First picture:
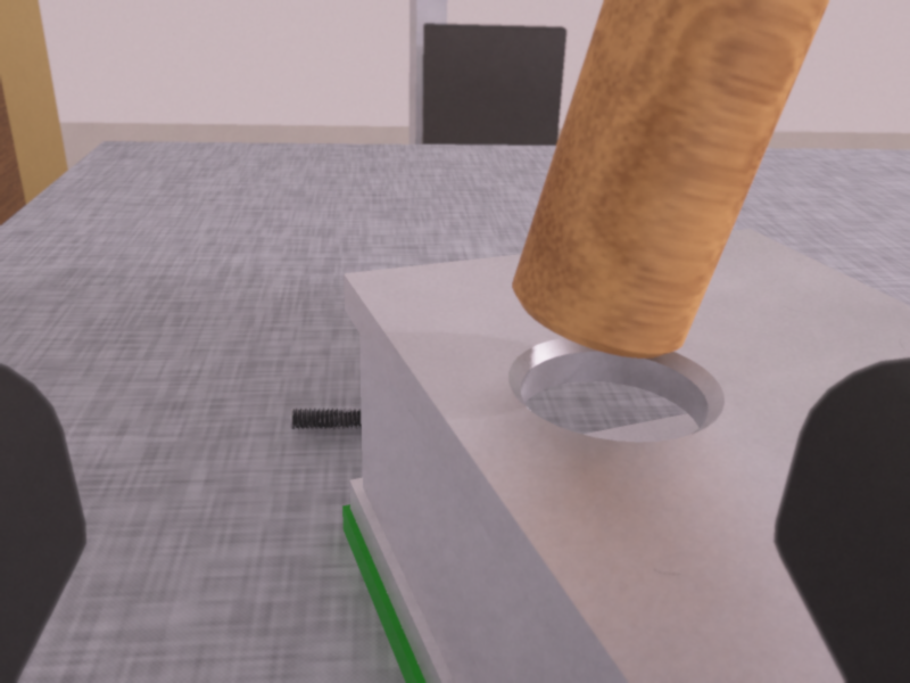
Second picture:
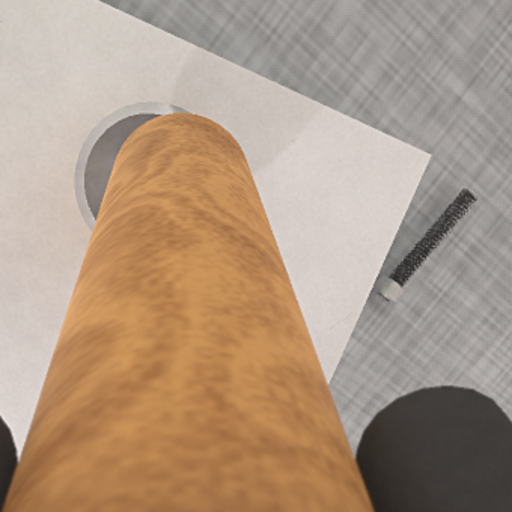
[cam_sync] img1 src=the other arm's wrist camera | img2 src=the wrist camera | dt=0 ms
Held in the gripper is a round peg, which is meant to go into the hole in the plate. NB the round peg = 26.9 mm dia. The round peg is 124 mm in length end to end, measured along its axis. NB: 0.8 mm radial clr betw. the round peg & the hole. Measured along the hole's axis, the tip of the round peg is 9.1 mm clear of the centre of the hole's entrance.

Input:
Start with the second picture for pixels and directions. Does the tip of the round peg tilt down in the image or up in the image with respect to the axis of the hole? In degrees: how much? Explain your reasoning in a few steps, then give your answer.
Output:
Tip at (181, 182)
50 mm back along its center line: (183, 276)
If it were straight, that would be at (234, 203)
The difference has a component of 73.7 px down in the image
At about 7.47 px/mm, that's 73.7 / 7.47 = 9.9 mm
Its tail end leans asin(9.9 / 50) = 11° that way, so its tip points up in the image
Final answer: 11 degrees up

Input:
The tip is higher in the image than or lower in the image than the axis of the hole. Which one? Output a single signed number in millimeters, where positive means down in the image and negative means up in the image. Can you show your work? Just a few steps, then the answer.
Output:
Tip at (181, 182), hole at (153, 184)
Gap along the axis ≈ 9.1 mm
Pushed straight in, it lands at (175, 180)
Its miss has a component of 4.2 px up in the image
Scale that way ≈ 4.94 px/mm
Offset = 4.2 / 4.94 = 0.9 mm
Final answer: -0.9

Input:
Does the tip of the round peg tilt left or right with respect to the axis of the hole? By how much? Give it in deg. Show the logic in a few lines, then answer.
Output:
Tip at (181, 182)
50 mm back along its center line: (183, 276)
If it were straight, that would be at (234, 203)
The difference has a component of 49.4 px left
At about 7.31 px/mm, that's 49.4 / 7.31 = 6.8 mm
Its tail end leans asin(6.8 / 50) = 8° that way, so its tip points right
Final answer: 8 degrees right

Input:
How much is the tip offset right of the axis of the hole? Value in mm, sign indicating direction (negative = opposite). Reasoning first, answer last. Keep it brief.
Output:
Tip at (181, 182), hole at (153, 184)
Gap along the axis ≈ 9.1 mm
Pushed straight in, it lands at (175, 180)
Its miss has a component of 21.8 px right
Scale that way ≈ 4.77 px/mm
Offset = 21.8 / 4.77 = 4.6 mm
Final answer: 4.6
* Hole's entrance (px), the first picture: (614, 382)
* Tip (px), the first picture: (593, 320)
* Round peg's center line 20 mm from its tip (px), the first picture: (640, 194)
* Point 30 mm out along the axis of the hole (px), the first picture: (639, 191)
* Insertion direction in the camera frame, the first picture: [-0.03, 0.90, 0.44]
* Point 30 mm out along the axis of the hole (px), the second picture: (172, 194)
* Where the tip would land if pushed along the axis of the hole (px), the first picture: (587, 373)
